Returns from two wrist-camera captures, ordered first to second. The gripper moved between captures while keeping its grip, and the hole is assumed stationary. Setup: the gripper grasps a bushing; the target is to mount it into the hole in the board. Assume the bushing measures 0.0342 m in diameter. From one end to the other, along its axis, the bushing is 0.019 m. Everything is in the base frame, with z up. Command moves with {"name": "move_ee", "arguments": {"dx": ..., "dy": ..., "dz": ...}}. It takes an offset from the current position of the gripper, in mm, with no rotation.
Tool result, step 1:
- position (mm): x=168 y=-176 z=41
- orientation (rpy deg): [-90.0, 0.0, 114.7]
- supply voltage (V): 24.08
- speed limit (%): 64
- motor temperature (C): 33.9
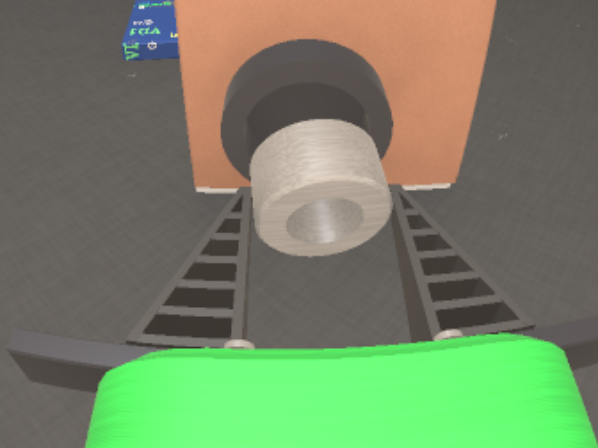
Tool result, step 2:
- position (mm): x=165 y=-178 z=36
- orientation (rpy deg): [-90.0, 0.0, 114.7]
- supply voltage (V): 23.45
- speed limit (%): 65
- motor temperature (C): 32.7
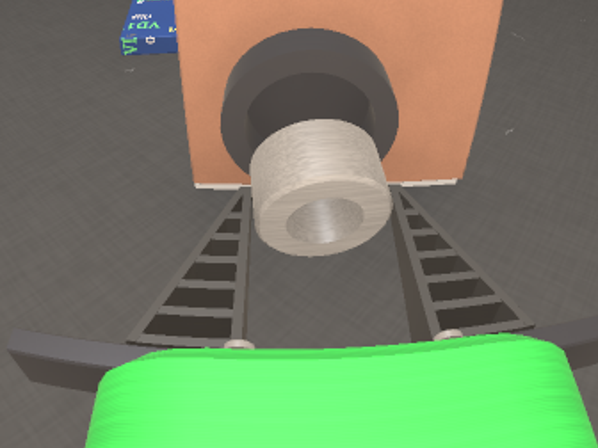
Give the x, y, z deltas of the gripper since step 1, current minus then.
x=-3 y=-2 z=-5
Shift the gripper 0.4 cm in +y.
{"name": "move_ee", "arguments": {"dx": 0, "dy": 4, "dz": 0}}
